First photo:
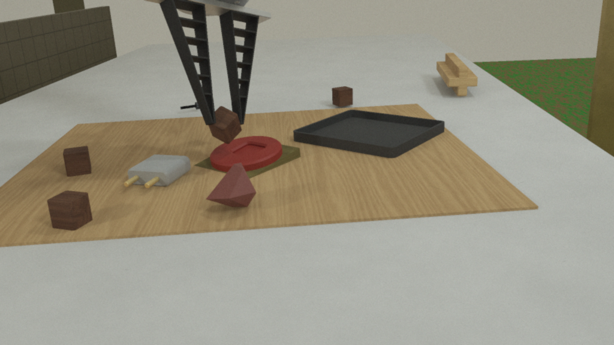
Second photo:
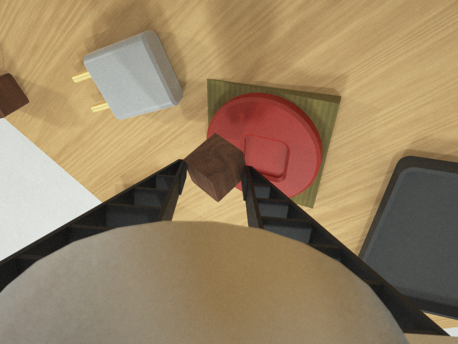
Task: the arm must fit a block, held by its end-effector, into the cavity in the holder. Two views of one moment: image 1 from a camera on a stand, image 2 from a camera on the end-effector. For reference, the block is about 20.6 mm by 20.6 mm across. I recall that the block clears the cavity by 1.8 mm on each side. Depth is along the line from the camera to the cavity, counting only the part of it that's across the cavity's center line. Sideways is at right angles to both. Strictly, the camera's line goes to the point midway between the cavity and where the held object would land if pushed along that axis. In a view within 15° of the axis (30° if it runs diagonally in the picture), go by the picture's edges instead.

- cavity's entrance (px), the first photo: (248, 148)
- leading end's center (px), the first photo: (226, 132)
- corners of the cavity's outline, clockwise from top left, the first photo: (230, 151), (248, 141), (267, 145), (249, 155)
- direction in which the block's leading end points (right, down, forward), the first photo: [0.10, 0.56, 0.82]
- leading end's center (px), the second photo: (231, 154)
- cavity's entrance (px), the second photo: (263, 158)
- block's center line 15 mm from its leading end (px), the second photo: (209, 173)
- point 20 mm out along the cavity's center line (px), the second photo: (251, 179)
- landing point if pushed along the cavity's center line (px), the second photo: (244, 136)
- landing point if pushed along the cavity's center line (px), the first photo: (230, 151)

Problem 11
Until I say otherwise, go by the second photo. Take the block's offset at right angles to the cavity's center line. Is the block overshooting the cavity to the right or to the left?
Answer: left

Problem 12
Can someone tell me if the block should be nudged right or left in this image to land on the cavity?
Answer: It should be nudged right.

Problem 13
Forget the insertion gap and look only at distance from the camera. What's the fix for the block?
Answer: Move it away from the camera.

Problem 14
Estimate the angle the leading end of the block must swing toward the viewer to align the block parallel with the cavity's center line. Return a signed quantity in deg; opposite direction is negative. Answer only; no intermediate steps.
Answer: -27.2

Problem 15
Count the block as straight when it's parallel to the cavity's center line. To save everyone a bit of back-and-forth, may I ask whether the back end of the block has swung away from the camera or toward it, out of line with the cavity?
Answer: Away

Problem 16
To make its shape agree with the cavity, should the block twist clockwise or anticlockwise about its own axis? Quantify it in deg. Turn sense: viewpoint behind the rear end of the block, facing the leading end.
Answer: 1.6° anticlockwise

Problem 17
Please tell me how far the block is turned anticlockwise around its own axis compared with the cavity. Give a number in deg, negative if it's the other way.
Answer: -1.6

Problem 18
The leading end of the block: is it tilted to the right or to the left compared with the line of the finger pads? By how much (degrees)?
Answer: 40.4° right

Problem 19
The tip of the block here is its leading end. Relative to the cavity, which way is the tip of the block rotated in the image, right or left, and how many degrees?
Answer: Right, 13.5 degrees

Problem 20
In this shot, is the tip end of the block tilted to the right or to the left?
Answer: It's tilted to the right.
